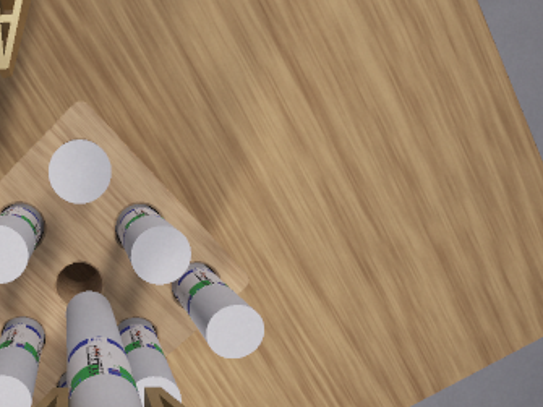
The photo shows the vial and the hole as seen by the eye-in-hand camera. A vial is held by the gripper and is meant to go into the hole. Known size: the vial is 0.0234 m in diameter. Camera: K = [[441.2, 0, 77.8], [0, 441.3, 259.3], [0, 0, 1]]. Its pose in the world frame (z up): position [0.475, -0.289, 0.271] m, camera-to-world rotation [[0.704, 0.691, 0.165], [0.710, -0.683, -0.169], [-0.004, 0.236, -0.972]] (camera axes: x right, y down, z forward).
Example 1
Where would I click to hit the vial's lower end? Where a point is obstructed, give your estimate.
(88, 312)

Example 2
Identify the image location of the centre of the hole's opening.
(79, 285)

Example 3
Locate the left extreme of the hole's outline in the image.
(55, 286)

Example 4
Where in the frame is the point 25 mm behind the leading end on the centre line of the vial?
(92, 331)

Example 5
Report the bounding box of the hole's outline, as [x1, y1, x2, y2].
[56, 263, 102, 307]

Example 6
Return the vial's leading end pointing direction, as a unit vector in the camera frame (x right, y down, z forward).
[-0.04, -0.24, 0.97]

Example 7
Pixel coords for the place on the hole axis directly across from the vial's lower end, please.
(79, 296)

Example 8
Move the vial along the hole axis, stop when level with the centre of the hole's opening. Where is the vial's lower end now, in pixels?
(88, 301)

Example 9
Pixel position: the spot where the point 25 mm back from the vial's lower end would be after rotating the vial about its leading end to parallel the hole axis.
(89, 331)

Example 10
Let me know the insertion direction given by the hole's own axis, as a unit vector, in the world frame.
[0.00, 0.00, -1.00]

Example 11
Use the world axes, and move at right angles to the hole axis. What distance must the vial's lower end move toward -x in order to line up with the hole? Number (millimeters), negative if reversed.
10

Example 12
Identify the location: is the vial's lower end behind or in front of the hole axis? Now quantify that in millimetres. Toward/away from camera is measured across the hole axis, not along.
Behind, 9 mm

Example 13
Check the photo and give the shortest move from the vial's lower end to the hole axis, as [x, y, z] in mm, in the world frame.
[-9.7, 2.7, 0.0]

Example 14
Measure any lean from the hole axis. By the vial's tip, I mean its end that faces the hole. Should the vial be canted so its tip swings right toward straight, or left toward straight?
Right

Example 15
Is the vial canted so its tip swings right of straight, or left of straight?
Left

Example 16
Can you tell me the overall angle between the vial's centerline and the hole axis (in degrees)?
2 deg
